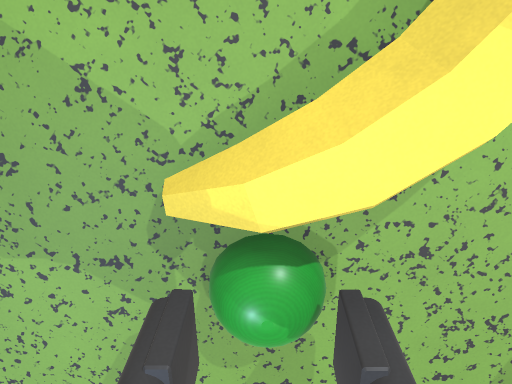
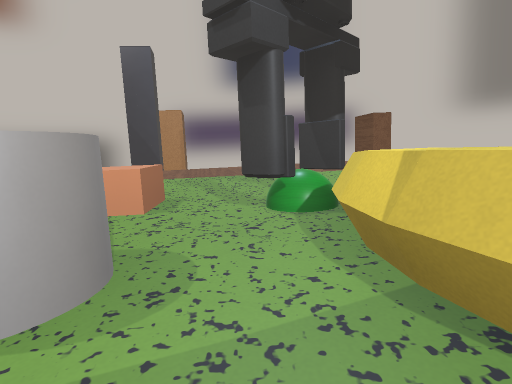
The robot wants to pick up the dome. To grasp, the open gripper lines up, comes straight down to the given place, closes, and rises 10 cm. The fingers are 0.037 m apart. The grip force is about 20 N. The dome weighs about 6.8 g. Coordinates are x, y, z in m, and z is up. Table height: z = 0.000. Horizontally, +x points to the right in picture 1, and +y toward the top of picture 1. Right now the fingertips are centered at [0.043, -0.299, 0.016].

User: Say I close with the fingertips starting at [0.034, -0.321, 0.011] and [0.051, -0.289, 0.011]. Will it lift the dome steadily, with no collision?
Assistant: No.
